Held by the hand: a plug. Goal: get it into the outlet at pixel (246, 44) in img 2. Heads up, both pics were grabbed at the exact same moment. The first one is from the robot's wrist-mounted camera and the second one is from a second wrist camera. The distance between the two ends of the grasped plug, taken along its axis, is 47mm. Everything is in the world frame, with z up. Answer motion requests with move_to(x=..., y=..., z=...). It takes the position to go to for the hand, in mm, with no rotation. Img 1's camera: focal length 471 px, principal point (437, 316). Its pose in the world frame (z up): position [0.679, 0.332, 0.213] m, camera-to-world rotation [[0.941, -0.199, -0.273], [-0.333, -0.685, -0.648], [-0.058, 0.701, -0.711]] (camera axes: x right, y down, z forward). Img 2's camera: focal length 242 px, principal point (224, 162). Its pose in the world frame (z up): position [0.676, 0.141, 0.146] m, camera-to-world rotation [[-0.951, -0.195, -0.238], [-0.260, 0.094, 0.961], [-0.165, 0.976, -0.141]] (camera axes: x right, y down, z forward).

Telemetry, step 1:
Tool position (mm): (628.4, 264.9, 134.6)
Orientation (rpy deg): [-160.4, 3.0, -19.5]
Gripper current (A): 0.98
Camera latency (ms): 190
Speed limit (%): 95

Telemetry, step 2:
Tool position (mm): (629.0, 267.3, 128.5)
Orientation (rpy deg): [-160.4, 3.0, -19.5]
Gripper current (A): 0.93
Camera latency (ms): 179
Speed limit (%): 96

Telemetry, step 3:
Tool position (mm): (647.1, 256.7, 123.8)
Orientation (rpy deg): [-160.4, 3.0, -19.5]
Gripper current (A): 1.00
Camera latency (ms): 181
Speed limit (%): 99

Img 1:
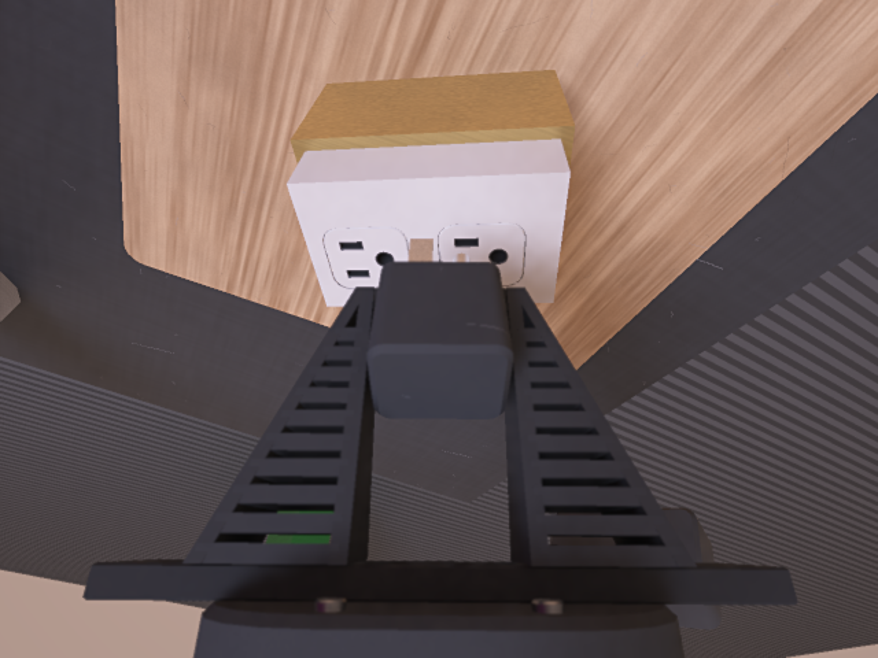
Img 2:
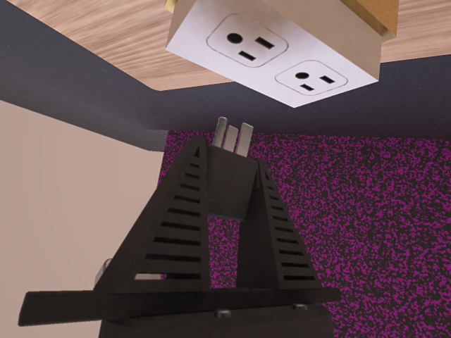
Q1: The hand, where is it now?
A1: (647.1, 256.7, 123.8)
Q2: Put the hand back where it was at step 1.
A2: move_to(x=628.4, y=264.9, z=134.6)
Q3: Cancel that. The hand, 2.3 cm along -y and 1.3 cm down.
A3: move_to(x=647.1, y=233.7, z=110.8)
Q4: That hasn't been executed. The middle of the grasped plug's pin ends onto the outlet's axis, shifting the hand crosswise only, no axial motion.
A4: move_to(x=652.8, y=233.5, z=123.8)
